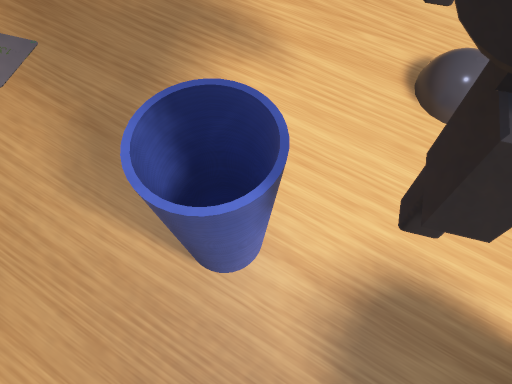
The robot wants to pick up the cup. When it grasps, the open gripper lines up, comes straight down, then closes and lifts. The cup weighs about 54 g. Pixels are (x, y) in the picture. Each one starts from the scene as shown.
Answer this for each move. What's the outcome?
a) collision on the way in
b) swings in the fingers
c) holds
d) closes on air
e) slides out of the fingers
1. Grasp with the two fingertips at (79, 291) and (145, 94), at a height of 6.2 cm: d
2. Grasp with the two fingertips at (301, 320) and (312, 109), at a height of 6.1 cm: d
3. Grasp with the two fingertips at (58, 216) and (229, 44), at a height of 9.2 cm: e
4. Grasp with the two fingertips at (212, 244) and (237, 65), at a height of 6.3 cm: a
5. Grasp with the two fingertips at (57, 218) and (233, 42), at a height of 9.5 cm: e
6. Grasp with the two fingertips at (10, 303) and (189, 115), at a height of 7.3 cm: a
